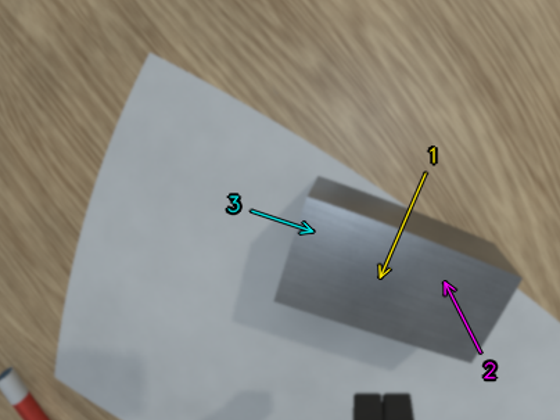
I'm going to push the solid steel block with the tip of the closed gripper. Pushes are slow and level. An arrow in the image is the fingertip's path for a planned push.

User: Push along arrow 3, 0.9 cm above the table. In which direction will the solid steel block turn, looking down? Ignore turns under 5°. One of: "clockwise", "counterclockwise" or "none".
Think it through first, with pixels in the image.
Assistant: The push goes from (251, 211) to (312, 231).
In the image, it goes mostly right.
The center of mass is at (396, 268). Projected to the push's height, it's at (394, 259).
The push's line passes through the center of mass.
Pushing right, through the center of mass, slides it with almost no turn.
Answer: none
